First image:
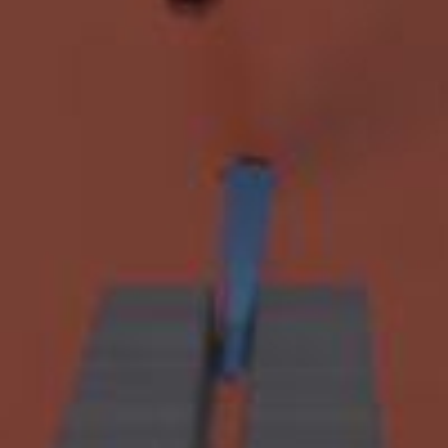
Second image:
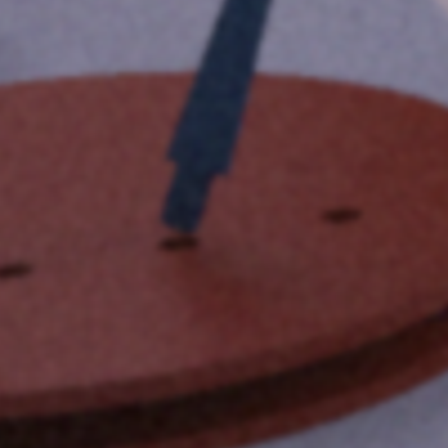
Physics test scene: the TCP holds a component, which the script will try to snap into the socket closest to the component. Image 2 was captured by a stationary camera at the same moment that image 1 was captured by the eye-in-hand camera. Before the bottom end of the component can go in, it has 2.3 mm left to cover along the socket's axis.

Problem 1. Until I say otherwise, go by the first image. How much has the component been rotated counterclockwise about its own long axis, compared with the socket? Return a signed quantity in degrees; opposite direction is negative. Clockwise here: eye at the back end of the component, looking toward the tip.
-21
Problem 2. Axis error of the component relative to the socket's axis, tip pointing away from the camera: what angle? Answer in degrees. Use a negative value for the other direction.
21
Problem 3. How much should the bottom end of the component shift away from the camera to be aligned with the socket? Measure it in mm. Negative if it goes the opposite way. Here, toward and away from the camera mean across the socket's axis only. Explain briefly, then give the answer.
The first image: tip at [247, 190], socket at [248, 180]
The second image: tip at [178, 227], socket at [178, 243]
Let g be the gap along the axis, d the offset away from the first image's camera, and s the offset to the right in the first image
s ≈ -0.3 mm
In the first image it looks 1.1 mm out along the axis: 0.52 g + 0.85 d = 1.1
In the second image it looks 2.2 mm out along the axis: 0.94 g - 0.02 d - 0.33 s = 2.2
Solving: g = 2.2 mm, d = -0.1 mm
So: 0.1
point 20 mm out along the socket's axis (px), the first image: [260, 280]
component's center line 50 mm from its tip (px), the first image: [238, 293]
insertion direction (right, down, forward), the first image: [-0.12, -0.60, 0.79]
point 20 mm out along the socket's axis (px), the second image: [167, 108]
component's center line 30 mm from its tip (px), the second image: [239, 27]
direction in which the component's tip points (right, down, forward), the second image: [-0.31, 0.95, 0.11]
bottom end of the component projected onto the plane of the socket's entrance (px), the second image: [179, 242]
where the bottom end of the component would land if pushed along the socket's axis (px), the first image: [245, 179]
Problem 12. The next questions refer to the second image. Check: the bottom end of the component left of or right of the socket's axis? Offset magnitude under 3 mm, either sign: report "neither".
neither
